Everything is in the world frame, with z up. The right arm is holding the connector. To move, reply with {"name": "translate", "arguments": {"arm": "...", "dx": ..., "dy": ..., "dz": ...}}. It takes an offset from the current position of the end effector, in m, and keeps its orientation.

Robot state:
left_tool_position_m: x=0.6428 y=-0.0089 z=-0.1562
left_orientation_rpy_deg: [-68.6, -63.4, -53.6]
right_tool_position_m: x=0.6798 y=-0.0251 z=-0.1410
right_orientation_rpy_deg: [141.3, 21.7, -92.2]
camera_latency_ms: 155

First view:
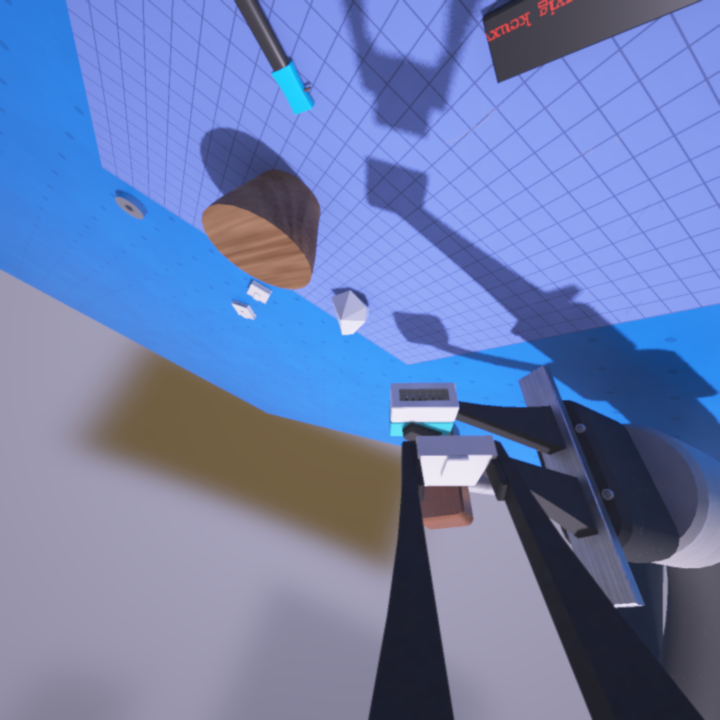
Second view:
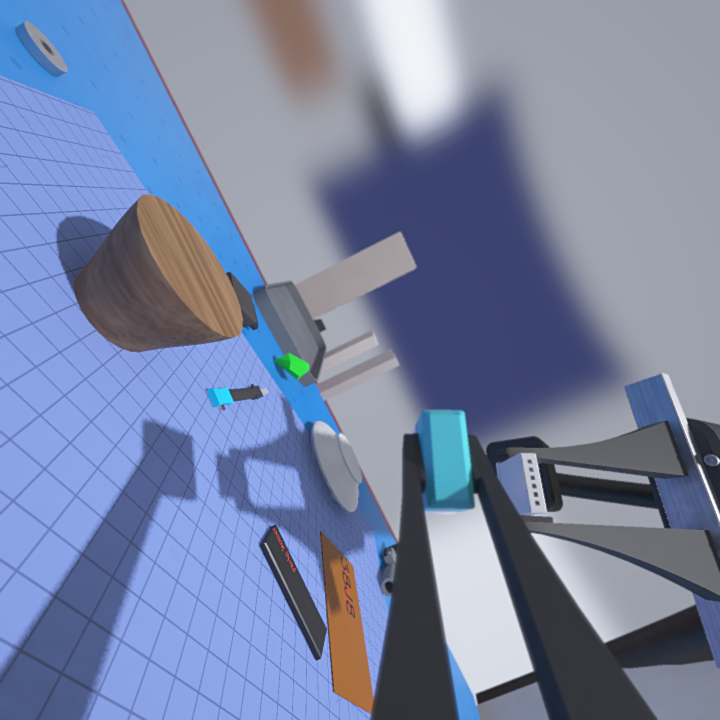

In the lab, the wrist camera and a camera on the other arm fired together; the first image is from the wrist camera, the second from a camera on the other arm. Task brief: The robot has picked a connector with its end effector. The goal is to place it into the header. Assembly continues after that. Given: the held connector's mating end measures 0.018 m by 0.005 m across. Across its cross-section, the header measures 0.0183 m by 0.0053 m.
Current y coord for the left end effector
-0.0089 m

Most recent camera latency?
155 ms
